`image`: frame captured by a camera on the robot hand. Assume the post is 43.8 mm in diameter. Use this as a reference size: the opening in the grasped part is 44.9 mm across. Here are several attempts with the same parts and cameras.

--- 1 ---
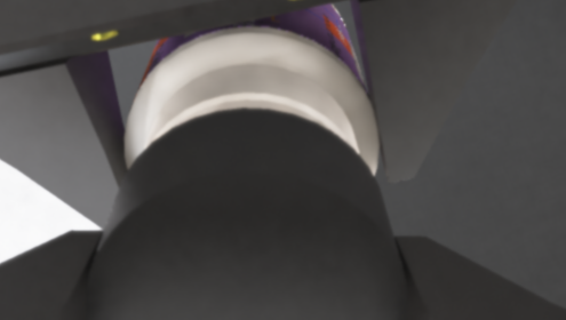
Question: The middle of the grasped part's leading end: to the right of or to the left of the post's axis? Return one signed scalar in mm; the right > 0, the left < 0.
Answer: 0.0

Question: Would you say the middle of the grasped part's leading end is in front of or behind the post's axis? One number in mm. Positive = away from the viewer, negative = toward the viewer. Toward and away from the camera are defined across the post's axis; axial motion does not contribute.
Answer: 0.0

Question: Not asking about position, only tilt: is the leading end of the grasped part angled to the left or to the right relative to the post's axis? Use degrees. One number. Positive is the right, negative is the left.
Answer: 0
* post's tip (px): (250, 201)
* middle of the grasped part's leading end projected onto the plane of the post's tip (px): (250, 201)
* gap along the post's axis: 9.5 mm

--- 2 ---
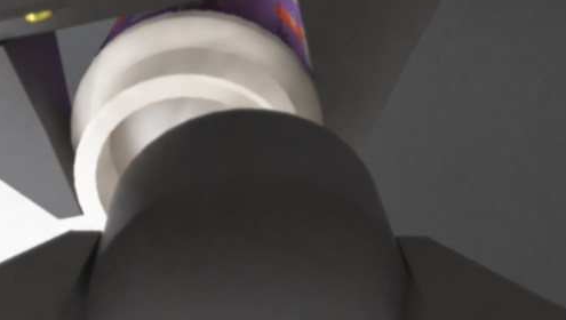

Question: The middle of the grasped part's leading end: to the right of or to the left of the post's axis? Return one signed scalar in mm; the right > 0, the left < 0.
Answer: 11.0

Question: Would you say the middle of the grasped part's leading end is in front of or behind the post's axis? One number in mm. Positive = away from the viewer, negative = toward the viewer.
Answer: 1.4

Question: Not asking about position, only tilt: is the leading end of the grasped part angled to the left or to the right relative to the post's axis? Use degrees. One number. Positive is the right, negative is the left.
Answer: -3
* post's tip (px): (190, 183)
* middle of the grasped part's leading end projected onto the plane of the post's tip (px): (247, 194)
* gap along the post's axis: 11.6 mm

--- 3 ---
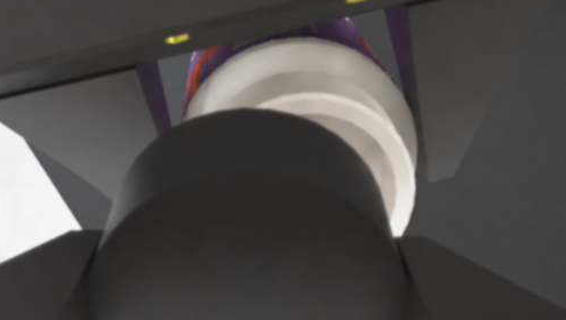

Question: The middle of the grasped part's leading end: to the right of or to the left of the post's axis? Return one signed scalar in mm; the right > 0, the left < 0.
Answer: -11.7

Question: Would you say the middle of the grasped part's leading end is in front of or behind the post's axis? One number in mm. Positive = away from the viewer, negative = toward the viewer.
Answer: -4.2

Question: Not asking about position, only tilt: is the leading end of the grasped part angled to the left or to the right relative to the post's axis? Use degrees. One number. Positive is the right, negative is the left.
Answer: 3
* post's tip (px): (308, 197)
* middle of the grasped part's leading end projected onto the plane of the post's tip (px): (247, 187)
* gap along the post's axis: 16.5 mm

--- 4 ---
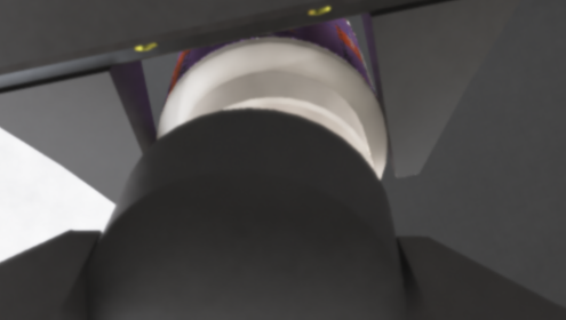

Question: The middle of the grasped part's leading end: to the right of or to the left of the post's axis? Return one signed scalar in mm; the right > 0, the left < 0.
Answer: -3.5

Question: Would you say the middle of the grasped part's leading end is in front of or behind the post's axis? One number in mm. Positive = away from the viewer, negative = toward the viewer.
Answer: -7.3

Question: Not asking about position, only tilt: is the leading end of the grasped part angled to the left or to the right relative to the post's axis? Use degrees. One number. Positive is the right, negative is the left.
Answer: 4
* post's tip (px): (273, 194)
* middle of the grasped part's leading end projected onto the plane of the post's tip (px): (256, 163)
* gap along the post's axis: 23.7 mm

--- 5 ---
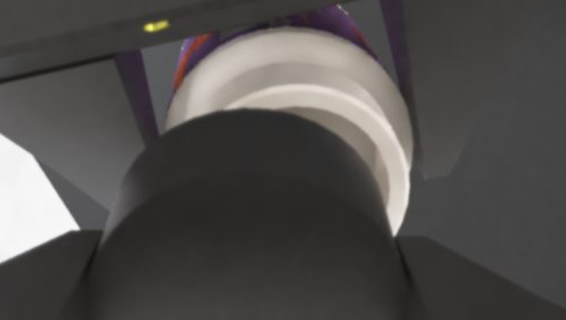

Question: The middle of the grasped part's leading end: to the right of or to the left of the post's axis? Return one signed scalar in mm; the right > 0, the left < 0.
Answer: -9.1

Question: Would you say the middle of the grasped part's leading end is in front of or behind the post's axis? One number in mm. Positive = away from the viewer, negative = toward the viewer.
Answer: 0.5

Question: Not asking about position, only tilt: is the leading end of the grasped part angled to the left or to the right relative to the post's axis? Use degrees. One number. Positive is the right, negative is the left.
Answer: 3
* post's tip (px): (296, 195)
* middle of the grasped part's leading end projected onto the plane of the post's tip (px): (248, 203)
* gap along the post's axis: 10.0 mm

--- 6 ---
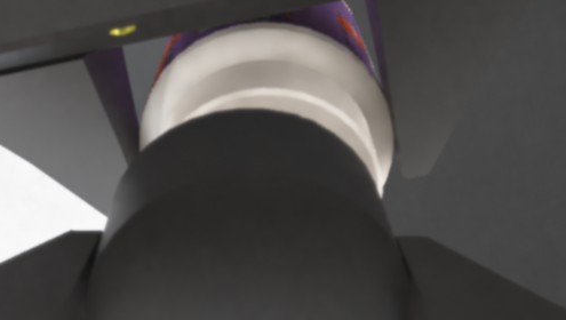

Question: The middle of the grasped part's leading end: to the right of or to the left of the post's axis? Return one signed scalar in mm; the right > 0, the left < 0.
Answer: -3.6

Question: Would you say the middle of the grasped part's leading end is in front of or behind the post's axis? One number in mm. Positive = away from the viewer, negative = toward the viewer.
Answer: 0.8

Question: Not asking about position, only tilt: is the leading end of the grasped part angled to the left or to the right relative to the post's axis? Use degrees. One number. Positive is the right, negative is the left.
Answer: -2
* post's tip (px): (267, 196)
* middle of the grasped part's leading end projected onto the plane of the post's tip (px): (248, 199)
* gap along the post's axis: 10.0 mm

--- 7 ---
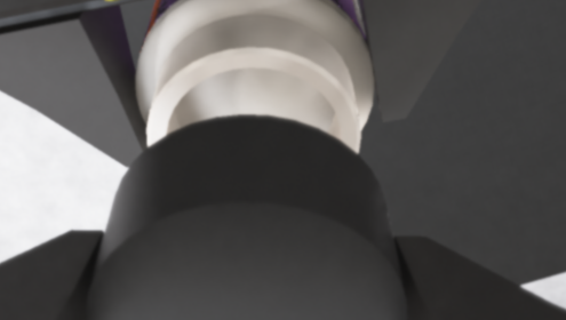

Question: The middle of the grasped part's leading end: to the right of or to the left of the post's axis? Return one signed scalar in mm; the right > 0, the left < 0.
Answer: -0.3

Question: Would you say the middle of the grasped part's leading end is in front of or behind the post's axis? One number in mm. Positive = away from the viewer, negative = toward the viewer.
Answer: 0.0

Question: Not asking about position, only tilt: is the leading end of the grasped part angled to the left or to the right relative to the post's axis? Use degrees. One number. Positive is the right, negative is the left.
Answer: 0
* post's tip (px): (254, 142)
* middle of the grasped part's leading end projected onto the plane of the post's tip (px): (252, 142)
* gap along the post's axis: 24.2 mm
